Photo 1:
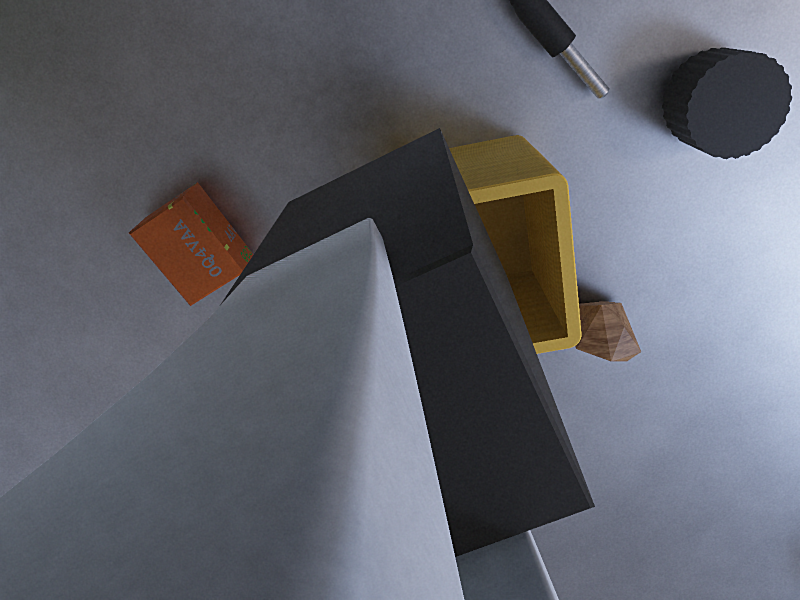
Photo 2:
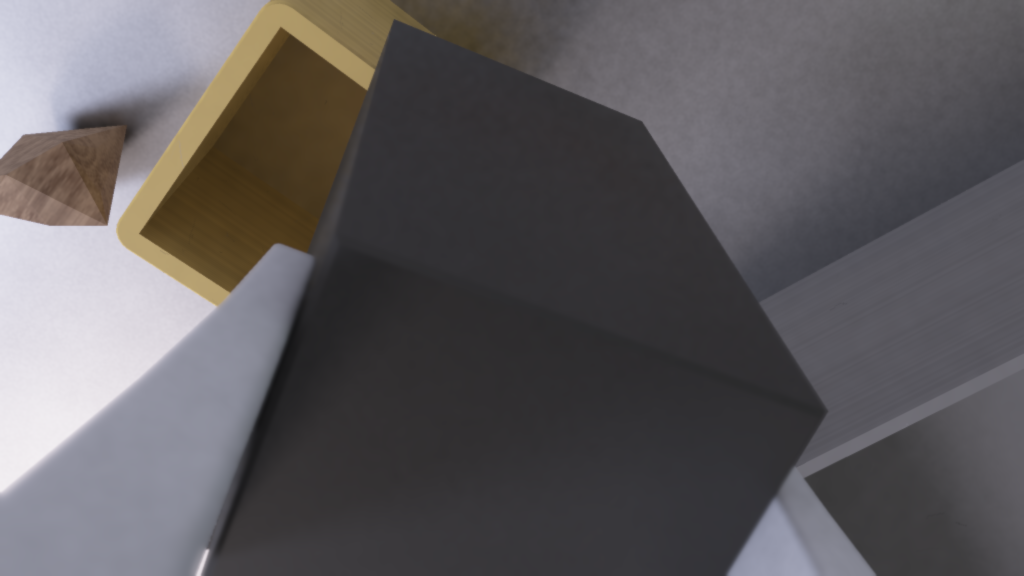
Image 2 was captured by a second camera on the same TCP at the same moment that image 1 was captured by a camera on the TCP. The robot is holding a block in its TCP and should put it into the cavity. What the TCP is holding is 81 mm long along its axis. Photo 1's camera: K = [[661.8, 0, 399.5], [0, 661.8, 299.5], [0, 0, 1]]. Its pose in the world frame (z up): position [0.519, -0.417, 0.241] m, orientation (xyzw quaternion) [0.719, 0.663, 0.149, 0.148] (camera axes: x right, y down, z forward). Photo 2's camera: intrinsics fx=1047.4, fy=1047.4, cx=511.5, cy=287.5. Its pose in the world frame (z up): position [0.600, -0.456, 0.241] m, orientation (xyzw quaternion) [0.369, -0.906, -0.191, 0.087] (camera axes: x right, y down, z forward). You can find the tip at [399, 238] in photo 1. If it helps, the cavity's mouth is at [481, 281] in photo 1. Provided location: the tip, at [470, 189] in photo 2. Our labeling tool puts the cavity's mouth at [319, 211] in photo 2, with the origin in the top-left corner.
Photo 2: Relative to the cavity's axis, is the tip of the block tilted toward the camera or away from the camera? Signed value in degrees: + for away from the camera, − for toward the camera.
+1

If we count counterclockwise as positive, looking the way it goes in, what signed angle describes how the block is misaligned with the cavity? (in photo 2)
15°

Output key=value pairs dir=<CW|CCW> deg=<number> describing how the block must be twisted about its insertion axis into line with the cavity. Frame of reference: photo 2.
dir=CW deg=15

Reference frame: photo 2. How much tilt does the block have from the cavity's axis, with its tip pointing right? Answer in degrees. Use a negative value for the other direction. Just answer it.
-2

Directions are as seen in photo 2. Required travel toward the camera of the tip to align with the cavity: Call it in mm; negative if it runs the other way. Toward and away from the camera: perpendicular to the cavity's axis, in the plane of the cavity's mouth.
-10

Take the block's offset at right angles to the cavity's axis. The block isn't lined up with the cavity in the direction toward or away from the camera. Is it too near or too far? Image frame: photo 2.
Too near
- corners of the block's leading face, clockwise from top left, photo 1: [291, 202], [438, 130], [503, 273], [365, 333]
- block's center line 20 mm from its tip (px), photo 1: [398, 268]
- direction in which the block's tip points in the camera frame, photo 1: [0.01, -0.39, 0.92]
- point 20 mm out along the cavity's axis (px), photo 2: [296, 264]
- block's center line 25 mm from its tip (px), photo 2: [474, 254]
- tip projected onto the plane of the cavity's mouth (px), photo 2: [470, 184]
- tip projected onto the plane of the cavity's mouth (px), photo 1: [399, 235]
